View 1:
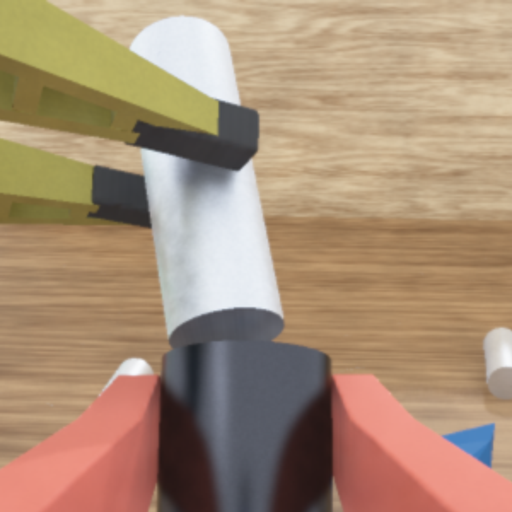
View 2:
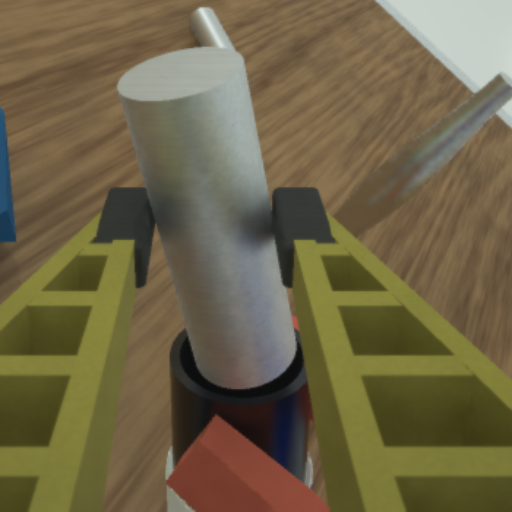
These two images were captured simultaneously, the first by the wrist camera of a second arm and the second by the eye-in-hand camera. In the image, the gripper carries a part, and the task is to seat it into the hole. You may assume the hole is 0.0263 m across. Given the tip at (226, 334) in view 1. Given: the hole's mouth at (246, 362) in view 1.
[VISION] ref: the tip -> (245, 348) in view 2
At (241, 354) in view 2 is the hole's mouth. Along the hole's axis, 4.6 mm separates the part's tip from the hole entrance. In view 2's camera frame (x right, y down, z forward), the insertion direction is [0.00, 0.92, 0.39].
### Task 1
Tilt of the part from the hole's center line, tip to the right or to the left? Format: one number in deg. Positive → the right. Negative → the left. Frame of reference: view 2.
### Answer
11
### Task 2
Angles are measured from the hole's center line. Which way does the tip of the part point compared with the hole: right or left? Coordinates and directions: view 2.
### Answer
Right
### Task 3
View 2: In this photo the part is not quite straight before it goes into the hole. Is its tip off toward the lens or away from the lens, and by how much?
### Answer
Away from the lens, 7°
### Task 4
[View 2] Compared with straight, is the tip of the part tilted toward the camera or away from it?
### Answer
The tip is tilted 7° away from the camera.
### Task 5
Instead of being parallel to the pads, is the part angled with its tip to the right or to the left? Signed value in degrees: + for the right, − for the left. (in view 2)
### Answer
11
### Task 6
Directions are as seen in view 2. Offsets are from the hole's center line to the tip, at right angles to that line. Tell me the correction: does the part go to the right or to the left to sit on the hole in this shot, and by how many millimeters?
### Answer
To the left, 0.8 millimeters
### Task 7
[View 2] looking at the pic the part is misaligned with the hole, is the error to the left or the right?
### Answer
to the right
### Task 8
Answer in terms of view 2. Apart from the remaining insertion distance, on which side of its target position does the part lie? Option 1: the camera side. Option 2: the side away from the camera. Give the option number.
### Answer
1
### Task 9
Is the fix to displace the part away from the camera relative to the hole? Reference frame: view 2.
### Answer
Yes
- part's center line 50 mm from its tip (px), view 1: (187, 105)
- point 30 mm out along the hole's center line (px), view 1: (248, 206)
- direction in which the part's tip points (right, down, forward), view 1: [0.17, 0.94, -0.29]
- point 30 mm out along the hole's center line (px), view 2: (244, 228)
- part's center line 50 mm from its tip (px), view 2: (194, 133)
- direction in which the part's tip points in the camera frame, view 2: [0.20, 0.86, 0.48]
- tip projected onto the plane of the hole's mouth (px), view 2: (244, 367)
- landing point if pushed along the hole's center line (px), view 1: (226, 359)
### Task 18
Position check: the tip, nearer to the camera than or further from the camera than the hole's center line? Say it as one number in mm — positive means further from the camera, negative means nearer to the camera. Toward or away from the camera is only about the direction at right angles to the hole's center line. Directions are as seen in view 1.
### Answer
-2.1
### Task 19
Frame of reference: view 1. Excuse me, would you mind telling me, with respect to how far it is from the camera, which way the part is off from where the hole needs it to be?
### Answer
Too near the camera
